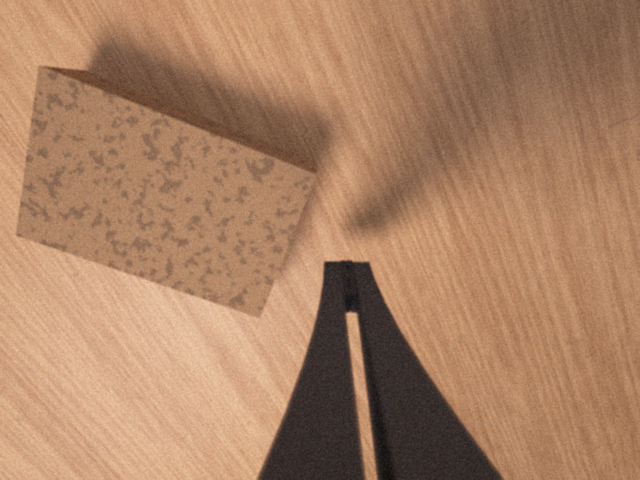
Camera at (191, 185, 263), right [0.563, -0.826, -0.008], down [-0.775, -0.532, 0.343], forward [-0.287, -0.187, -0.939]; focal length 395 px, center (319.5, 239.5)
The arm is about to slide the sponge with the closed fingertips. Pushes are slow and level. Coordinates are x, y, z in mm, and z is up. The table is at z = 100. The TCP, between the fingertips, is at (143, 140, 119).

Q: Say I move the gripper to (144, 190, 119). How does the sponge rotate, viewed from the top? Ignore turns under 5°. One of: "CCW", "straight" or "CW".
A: CCW

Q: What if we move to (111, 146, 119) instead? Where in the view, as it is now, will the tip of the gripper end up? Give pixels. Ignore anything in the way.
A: (291, 318)

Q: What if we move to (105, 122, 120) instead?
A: (329, 357)

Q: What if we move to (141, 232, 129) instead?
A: (118, 142)
